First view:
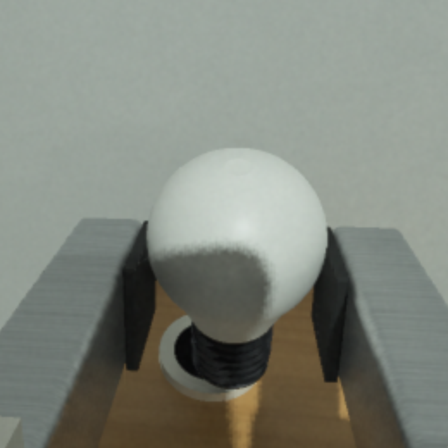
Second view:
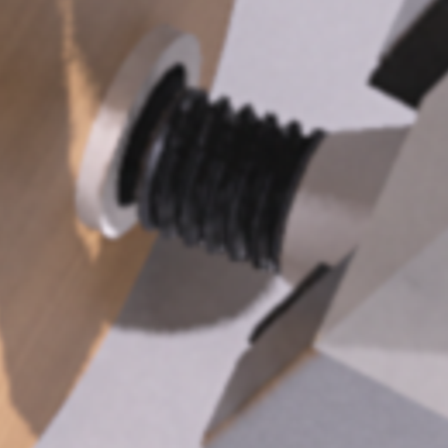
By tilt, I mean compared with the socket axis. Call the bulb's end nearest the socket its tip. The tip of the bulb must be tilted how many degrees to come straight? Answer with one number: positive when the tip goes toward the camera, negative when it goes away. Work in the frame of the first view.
+3°

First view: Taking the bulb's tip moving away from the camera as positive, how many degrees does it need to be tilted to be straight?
-3°

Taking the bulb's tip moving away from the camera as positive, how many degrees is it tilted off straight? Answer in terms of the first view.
3°

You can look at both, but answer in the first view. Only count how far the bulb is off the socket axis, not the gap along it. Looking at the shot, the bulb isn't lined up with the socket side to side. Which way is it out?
Right

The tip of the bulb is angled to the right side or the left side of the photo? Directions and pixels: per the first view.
It is angled to the right side.

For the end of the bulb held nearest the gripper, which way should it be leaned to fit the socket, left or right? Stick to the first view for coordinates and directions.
right

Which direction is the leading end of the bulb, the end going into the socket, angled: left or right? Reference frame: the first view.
right

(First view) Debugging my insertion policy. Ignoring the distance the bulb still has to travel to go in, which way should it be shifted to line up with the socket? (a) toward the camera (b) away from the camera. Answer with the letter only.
b

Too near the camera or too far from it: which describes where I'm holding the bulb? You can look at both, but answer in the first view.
Too near the camera.
